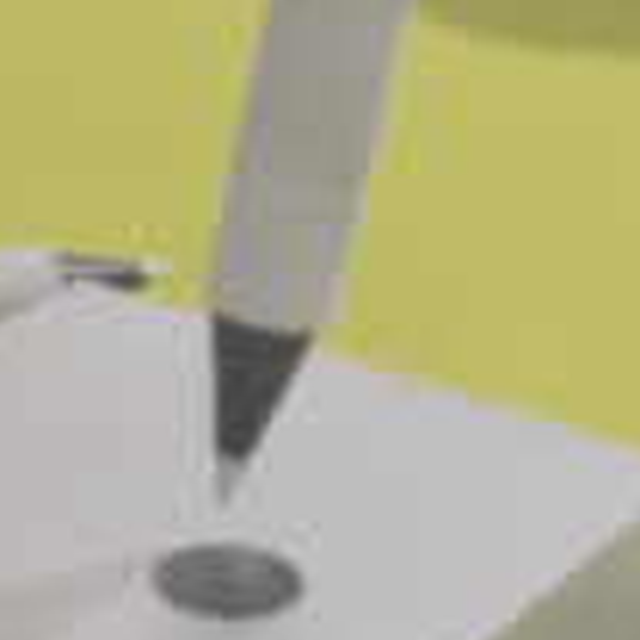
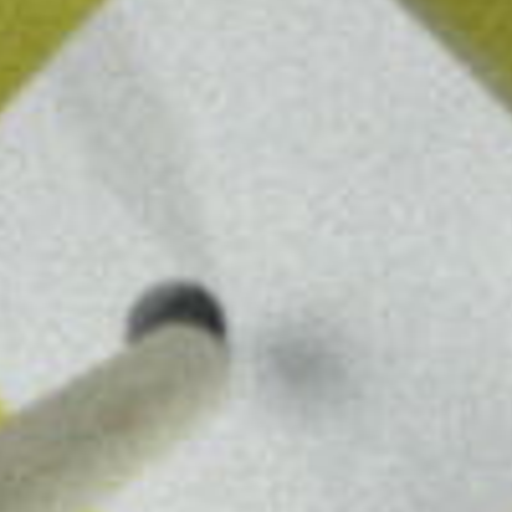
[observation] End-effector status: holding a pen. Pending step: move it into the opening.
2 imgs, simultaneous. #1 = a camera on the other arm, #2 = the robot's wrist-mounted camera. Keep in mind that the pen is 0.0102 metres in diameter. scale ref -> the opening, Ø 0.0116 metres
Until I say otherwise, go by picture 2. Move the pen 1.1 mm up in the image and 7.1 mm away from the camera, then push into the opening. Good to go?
Not yet. Swing the pen's back end 11 deg up in the image and 3 deg away from the camera, pivoting on its leading end. Then make that move, and guide it straight in.
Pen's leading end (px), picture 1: (221, 499)
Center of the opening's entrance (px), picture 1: (227, 580)
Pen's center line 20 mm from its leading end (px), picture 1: (280, 249)
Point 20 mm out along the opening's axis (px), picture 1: (241, 332)
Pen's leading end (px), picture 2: (229, 343)
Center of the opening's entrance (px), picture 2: (175, 334)
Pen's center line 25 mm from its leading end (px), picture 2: (149, 397)
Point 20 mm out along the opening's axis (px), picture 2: (97, 335)
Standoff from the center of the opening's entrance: 3.0 mm
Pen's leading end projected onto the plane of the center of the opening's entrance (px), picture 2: (239, 343)
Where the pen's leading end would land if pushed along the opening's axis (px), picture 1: (219, 534)
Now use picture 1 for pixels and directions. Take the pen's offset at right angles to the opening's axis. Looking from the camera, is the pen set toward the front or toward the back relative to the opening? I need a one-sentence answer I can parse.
It is set toward the back.
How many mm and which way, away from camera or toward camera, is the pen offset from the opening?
7.1 mm away from the camera.
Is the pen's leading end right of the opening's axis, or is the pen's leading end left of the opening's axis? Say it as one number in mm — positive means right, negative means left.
-0.8
